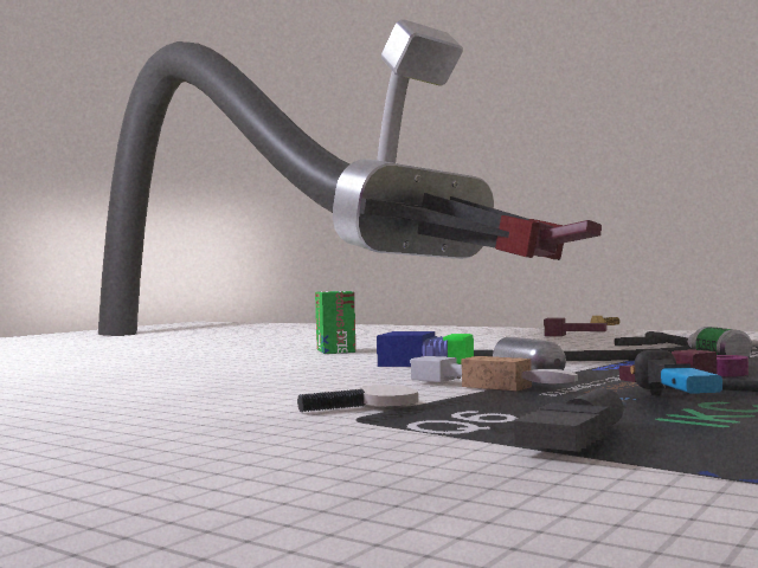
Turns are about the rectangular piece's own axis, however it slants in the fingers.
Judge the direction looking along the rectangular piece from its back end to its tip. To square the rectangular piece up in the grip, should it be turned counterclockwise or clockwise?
Clockwise
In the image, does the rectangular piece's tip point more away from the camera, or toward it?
Toward
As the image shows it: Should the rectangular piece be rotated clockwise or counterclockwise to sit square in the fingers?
Counterclockwise
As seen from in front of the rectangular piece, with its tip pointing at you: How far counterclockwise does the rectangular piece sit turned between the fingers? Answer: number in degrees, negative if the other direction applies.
-11
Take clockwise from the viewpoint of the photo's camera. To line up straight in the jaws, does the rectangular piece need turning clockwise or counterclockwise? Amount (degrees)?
Counterclockwise, 11 degrees
